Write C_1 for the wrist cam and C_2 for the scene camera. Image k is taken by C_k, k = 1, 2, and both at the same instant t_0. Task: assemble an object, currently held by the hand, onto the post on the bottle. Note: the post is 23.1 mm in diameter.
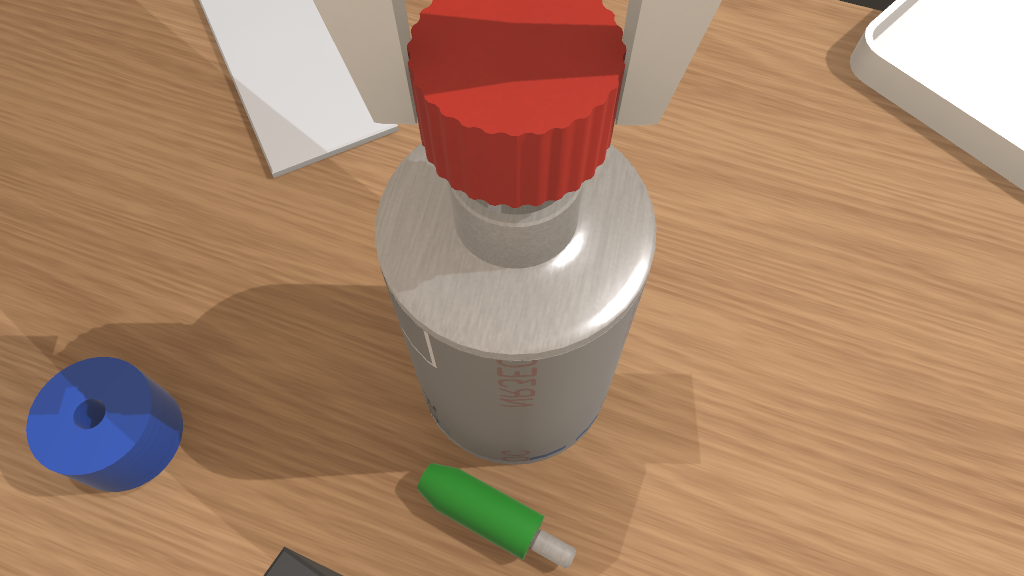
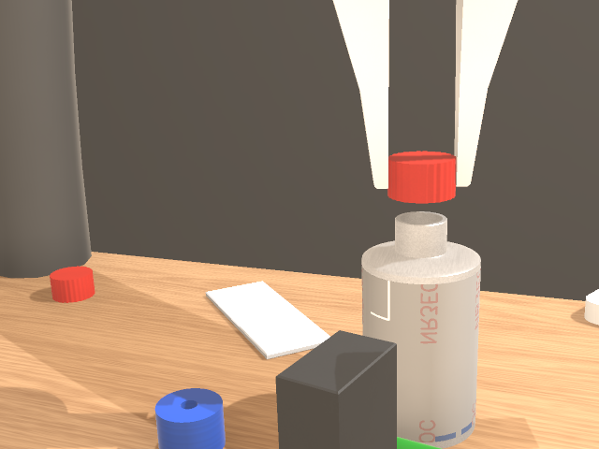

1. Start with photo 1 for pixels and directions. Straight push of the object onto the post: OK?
Yes. It's lined up and straight, so slide it straight on.
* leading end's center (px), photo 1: [516, 126]
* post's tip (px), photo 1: [515, 166]
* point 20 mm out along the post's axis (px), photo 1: [516, 84]
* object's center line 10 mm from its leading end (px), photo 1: [516, 82]
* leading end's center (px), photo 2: [421, 195]
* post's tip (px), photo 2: [421, 218]
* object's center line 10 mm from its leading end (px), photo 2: [421, 172]
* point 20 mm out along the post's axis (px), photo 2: [421, 174]
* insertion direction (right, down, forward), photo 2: [0.03, 0.96, 0.28]
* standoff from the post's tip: 0.0106 m
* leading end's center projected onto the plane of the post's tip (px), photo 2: [421, 218]
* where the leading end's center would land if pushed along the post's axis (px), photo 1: [515, 166]
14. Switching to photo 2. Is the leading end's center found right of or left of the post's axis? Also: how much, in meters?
0.0000 m
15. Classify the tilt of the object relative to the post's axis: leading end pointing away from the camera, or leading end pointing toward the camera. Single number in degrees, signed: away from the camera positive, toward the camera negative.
0.0
